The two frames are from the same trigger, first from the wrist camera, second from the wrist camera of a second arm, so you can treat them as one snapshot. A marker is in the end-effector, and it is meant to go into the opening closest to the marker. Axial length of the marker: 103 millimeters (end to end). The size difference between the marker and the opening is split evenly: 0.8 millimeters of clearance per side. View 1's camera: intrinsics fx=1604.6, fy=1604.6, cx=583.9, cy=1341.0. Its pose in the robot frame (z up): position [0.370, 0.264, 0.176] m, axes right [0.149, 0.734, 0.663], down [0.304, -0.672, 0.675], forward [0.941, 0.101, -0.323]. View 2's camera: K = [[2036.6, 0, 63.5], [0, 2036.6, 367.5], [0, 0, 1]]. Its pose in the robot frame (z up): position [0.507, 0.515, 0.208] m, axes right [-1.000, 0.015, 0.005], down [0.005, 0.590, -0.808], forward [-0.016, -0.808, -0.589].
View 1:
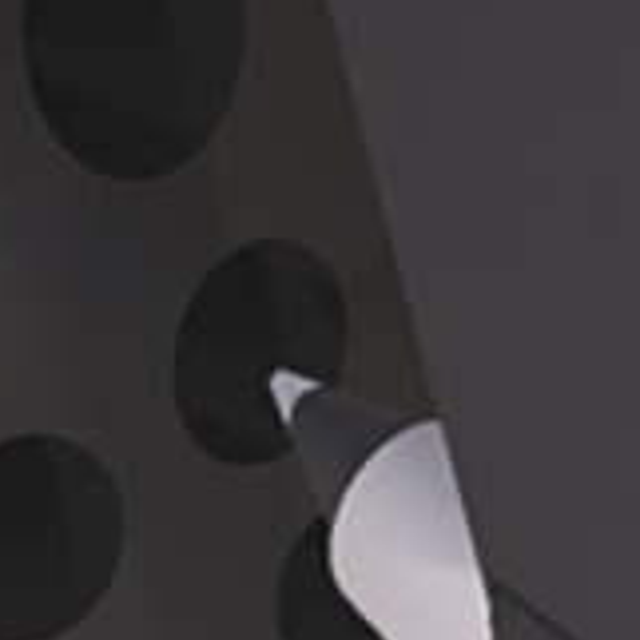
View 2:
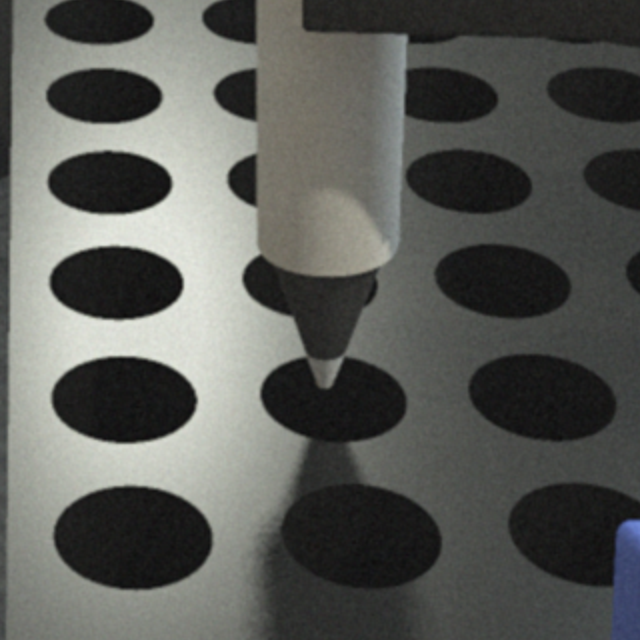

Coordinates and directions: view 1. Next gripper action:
Swing the marker's rear end 5 deg up in the image, pivoting on its leading end. Move the marker 0.6 mm up in the image and 1.1 mm toward the camera. Then slide it straight in.
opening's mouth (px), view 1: (262, 357)
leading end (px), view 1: (280, 381)
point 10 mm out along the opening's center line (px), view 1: (334, 414)
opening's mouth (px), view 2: (333, 397)
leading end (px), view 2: (324, 384)
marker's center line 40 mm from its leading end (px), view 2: (330, 85)
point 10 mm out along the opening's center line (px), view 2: (340, 331)
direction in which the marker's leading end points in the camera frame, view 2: [0.05, 0.85, 0.53]
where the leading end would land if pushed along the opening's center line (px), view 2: (323, 396)
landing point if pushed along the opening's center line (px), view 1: (266, 370)
